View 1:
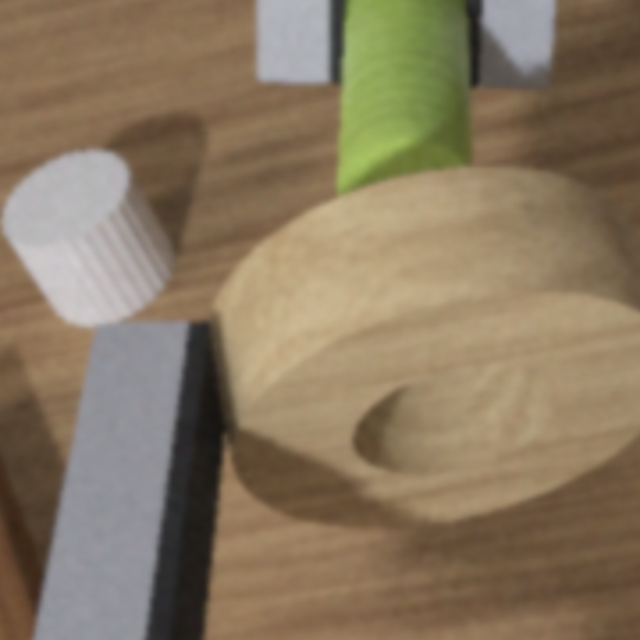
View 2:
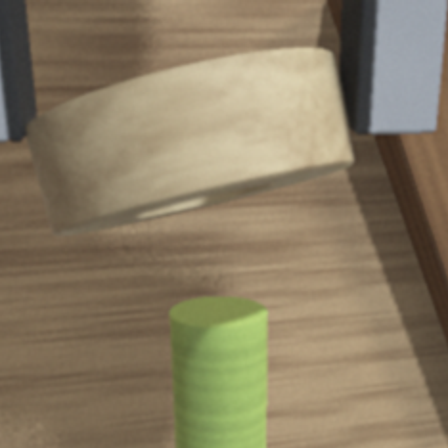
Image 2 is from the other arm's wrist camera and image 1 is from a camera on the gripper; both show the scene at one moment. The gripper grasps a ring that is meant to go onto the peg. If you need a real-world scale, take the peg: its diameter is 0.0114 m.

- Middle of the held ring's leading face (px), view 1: (425, 300)
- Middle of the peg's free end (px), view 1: (406, 194)
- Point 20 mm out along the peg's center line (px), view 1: (405, 364)
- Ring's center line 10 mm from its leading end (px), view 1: (454, 410)
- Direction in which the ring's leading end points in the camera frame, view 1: [-0.22, -0.83, 0.52]
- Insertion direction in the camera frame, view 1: [-0.01, -0.69, 0.73]
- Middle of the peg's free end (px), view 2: (218, 311)
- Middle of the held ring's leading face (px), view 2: (202, 201)
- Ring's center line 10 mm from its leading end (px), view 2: (181, 107)
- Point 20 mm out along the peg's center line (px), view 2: (215, 129)
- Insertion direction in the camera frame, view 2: [0.01, 0.89, 0.46]
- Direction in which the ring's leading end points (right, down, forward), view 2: [0.22, 0.95, 0.23]
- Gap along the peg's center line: 12.4 mm
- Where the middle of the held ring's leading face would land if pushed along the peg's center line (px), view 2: (205, 309)
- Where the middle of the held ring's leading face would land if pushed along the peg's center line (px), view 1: (424, 199)
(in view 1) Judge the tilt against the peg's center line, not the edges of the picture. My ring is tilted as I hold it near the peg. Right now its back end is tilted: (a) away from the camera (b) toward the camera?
a
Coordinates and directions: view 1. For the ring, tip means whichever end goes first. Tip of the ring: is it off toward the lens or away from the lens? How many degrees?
Toward the lens, 15°
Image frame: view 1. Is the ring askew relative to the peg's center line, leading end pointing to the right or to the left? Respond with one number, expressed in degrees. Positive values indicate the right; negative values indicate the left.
-12
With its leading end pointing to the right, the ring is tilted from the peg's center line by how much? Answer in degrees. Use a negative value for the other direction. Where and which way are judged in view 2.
12
